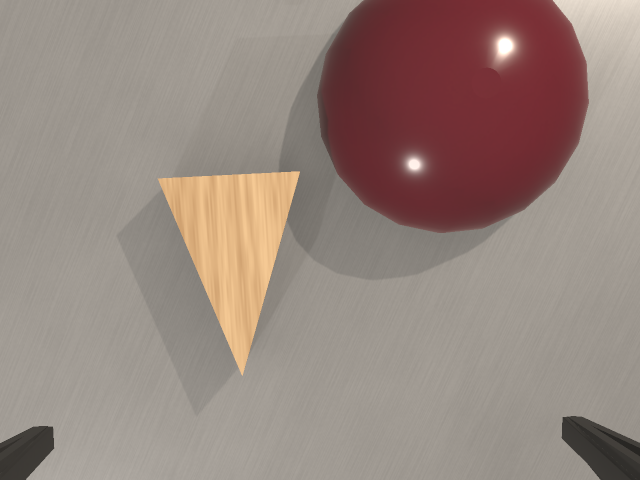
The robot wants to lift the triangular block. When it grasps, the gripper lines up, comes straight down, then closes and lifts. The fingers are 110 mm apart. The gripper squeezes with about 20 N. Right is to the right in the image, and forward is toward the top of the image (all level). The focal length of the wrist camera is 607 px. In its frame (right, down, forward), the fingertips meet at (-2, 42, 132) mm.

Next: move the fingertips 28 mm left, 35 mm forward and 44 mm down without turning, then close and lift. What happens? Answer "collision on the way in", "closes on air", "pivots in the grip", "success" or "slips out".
success

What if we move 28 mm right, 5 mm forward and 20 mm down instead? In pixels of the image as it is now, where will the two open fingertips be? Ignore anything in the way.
(202, 379) and (638, 372)

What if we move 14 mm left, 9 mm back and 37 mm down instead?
(59, 412) and (456, 405)

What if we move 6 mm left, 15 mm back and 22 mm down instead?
(66, 458) and (498, 449)
